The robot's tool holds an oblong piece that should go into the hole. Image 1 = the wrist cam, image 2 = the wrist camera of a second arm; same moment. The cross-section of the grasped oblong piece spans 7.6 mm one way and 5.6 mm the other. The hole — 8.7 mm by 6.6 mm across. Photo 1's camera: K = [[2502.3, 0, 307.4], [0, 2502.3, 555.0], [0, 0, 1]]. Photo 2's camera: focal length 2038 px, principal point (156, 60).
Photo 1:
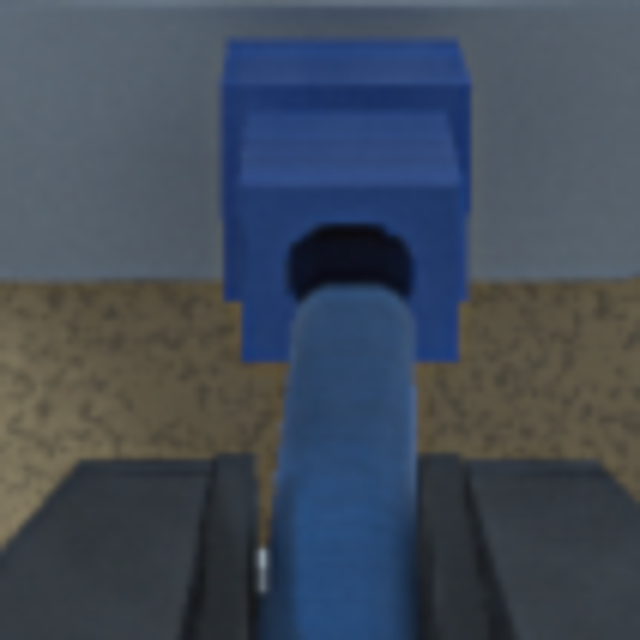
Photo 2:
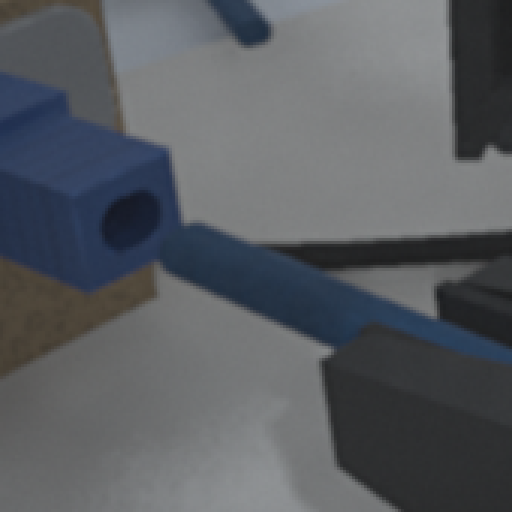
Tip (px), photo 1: (353, 327)
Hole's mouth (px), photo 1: (350, 273)
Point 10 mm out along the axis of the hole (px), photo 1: (353, 314)
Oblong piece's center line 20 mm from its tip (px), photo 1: (348, 432)
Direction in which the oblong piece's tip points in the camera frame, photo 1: [0.03, -0.38, 0.92]
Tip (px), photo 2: (184, 248)
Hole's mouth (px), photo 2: (131, 221)
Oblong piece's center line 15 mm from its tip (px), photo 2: (270, 285)
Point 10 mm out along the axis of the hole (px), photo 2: (186, 241)
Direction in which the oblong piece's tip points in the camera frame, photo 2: [-0.60, -0.19, 0.78]
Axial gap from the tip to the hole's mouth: 9 mm
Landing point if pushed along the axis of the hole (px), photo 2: (133, 229)
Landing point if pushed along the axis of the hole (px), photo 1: (351, 288)
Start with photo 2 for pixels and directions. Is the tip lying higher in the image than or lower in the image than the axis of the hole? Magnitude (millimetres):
Lower, 1 mm
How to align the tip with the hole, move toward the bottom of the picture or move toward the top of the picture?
Up
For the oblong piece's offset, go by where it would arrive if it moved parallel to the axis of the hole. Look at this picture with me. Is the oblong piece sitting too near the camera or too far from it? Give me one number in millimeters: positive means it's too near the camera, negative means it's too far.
-1 mm
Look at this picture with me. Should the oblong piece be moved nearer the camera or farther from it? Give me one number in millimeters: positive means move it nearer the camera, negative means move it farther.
+1 mm
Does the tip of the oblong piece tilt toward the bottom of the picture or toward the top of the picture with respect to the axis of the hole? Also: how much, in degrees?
Up, 2.0°
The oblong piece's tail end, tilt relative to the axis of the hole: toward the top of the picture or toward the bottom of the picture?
Down
